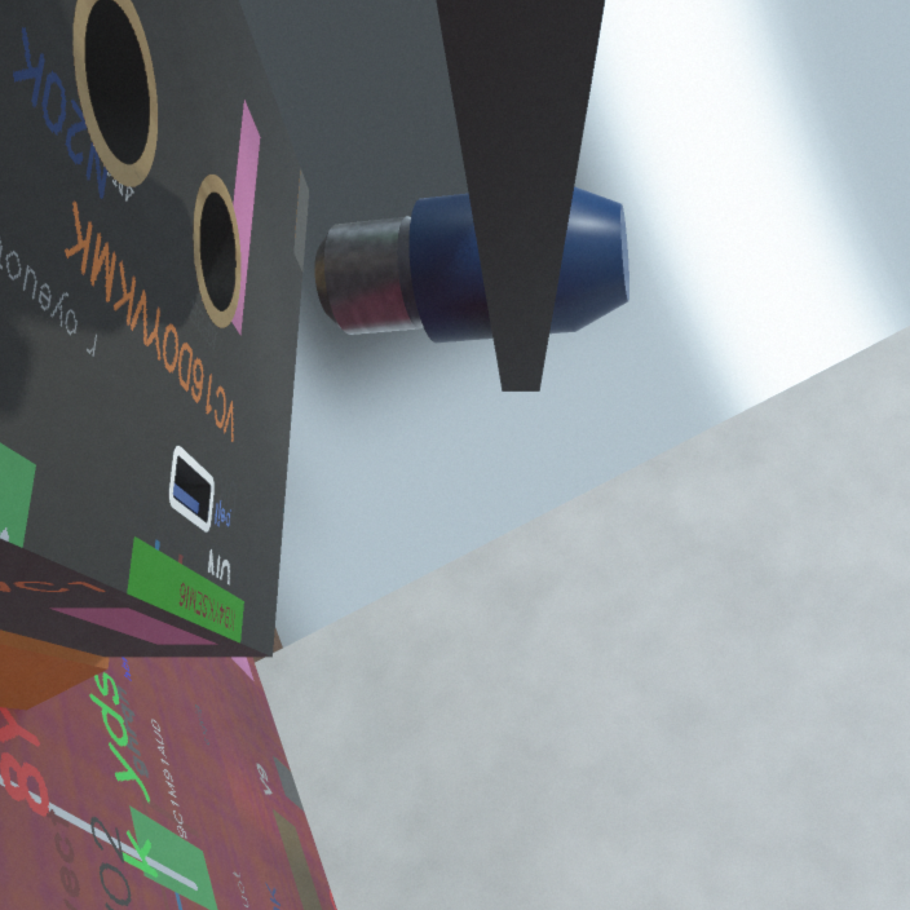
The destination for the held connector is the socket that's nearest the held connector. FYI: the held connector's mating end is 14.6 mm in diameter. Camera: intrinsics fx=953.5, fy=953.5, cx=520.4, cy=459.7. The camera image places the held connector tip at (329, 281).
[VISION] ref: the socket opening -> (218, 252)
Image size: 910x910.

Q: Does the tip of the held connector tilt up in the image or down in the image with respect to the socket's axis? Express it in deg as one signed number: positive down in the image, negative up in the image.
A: 5
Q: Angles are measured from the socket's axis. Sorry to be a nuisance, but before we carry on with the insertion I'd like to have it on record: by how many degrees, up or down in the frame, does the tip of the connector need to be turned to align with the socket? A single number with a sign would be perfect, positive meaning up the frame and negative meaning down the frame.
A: +5°
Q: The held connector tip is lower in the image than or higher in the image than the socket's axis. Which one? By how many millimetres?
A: Lower, 3.7 mm
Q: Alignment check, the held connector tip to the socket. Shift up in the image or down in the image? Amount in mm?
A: Up, 3.7 mm
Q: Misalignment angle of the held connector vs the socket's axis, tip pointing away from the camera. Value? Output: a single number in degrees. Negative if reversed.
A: 10
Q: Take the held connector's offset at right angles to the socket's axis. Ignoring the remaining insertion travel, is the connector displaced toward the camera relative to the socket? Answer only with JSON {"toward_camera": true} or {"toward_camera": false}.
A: {"toward_camera": false}
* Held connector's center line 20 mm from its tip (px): (474, 267)
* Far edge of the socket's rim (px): (235, 253)
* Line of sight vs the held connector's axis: 69°
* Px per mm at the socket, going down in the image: 8.0
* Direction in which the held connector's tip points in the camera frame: [-0.98, 0.06, 0.18]
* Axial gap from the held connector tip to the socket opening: 13.1 mm
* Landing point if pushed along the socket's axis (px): (232, 281)
